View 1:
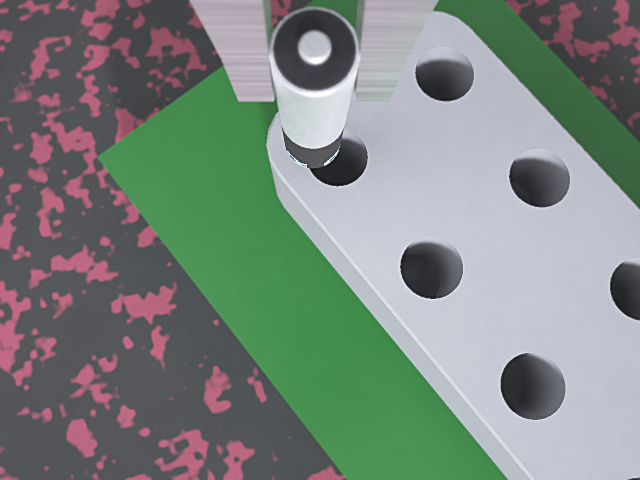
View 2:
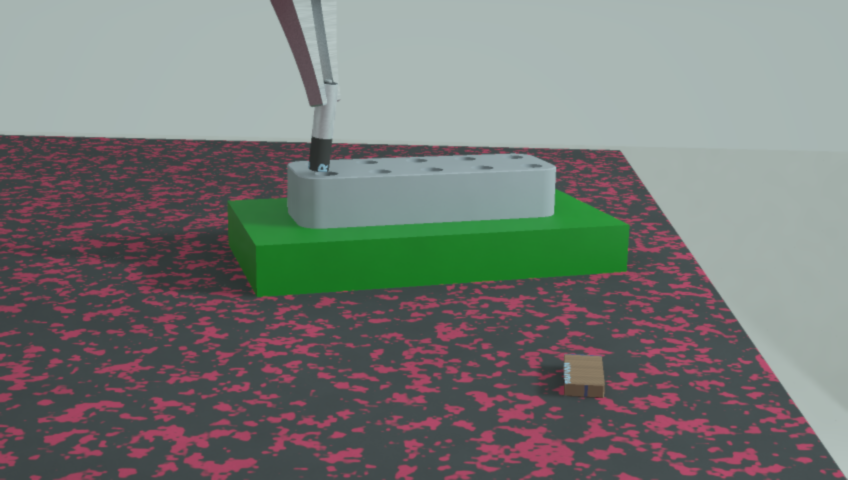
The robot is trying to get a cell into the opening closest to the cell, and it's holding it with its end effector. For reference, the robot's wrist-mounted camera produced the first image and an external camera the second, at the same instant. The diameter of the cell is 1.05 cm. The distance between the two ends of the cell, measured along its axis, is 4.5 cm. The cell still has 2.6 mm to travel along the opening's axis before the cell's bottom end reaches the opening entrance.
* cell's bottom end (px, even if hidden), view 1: [312, 141]
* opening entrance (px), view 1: [337, 157]
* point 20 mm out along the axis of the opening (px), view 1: [342, 115]
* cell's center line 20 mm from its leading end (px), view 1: [313, 110]
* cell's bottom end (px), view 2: [318, 169]
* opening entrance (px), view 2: [326, 173]
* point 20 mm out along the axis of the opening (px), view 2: [326, 134]
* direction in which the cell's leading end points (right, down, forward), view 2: [-0.13, 0.95, 0.28]
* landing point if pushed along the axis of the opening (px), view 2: [318, 174]
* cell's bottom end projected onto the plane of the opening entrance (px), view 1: [312, 146]
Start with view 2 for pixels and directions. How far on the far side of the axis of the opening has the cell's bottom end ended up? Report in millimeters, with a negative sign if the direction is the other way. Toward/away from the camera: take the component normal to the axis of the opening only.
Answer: -3.3
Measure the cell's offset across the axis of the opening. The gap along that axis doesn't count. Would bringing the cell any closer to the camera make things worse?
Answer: Yes
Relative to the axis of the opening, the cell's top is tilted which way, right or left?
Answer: right
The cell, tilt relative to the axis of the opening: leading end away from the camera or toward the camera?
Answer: away
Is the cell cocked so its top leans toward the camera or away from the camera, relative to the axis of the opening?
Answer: toward
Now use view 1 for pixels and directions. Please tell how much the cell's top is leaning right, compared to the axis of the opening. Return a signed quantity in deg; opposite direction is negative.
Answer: 1
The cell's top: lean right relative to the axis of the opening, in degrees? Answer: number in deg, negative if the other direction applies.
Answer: 1
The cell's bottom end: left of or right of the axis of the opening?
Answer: left
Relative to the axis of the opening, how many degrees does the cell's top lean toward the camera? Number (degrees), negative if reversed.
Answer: 7
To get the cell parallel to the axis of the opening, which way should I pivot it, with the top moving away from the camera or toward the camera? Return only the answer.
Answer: away
